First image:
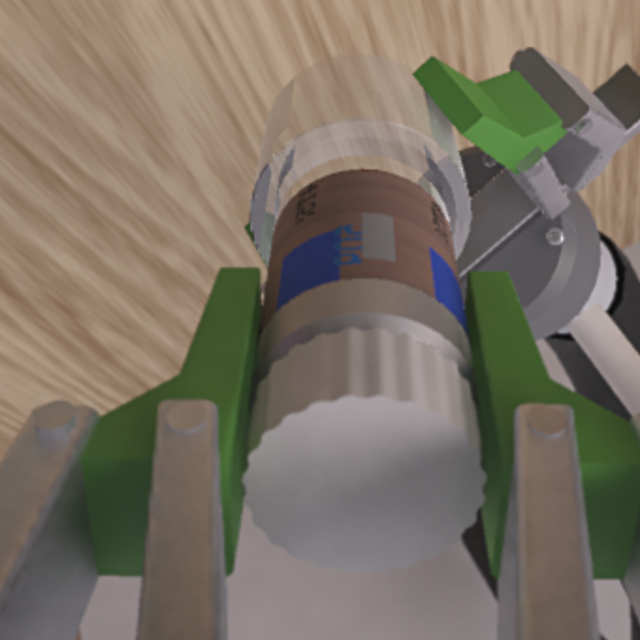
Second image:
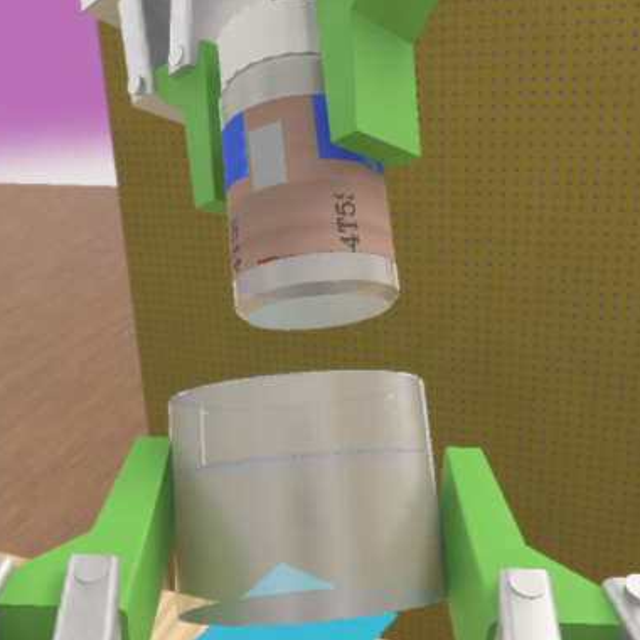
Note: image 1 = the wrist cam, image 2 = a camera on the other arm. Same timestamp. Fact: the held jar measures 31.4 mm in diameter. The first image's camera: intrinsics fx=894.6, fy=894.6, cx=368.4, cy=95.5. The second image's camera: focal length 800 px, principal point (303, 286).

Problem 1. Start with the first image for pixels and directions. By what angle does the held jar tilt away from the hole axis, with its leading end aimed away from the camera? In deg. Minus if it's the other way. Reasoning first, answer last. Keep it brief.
If it were straight, the held jar would be seen about 32° from end-on
It's seen about 33° from end-on
Its tail end leans 33 - 32 = 1° farther from the camera, so its leading end points closer to the camera
=> -1
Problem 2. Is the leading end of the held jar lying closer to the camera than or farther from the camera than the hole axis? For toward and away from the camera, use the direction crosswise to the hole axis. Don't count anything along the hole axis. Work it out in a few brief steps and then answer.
The first image: leading end at (362, 225), hole at (360, 219)
The second image: leading end at (318, 313), hole at (296, 392)
Let g be the gap along the axis, d the offset away from the first image's camera, and s the offset to the right in the first image
s ≈ 0.2 mm
In the first image it looks 1.2 mm out along the axis: 0.52 g + 0.85 d = 1.2
In the second image it looks 14.6 mm out along the axis: 0.99 g + 0.1 d + 0.09 s = 14.6
Solving: g = 15.5 mm, d = -8.1 mm
=> Closer
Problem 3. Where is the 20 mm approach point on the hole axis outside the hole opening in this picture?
(362, 277)
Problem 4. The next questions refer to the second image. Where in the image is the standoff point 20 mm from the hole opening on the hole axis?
(287, 284)
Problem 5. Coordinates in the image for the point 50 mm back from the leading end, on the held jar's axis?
(293, 78)
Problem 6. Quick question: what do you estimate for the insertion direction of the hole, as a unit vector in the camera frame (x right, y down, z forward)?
[0.08, 0.96, -0.26]
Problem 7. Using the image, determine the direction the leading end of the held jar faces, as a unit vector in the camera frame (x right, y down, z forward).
[0.10, 0.96, -0.26]
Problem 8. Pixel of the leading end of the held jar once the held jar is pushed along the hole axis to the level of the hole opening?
(325, 394)
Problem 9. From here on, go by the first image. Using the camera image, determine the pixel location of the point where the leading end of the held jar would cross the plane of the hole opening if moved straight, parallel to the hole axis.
(361, 183)
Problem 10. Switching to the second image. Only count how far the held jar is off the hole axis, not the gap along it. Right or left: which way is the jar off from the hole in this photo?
It's off to the right.
